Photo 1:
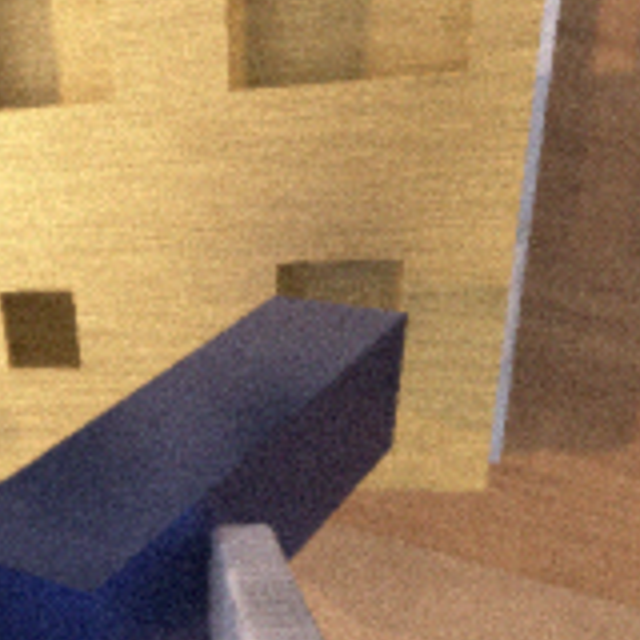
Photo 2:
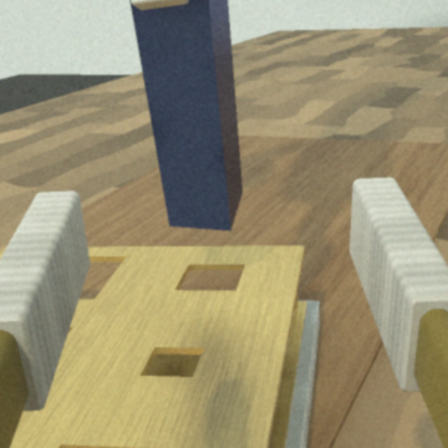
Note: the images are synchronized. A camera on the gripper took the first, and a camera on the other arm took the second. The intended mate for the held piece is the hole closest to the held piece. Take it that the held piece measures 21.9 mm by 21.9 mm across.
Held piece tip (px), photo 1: (334, 372)
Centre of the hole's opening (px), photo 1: (336, 325)
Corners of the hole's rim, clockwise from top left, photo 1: (275, 263), (404, 258), (395, 384), (275, 385)
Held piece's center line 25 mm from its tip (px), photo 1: (264, 432)
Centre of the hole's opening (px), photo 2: (211, 276)
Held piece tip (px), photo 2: (207, 208)
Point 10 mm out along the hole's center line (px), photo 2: (208, 252)
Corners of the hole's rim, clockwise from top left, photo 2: (188, 264), (245, 264), (236, 290), (174, 290)
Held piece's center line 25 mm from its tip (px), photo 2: (199, 150)
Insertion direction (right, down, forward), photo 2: [0.07, 0.91, 0.41]
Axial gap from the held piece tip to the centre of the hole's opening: 26 mm
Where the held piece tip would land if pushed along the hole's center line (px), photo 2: (213, 275)
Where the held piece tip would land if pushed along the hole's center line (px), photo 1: (344, 328)
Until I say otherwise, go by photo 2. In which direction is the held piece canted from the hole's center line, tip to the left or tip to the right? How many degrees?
1° right
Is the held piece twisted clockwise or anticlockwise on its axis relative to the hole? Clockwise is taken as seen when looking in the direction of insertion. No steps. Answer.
Clockwise
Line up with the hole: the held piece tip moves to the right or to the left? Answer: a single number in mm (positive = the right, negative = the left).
-1
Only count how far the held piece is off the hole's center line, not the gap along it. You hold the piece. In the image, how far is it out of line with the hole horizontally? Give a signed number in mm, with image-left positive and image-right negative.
-1 mm
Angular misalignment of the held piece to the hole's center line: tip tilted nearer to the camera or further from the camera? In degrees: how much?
19° further
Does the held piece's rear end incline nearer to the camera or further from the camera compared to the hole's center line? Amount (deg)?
19° nearer
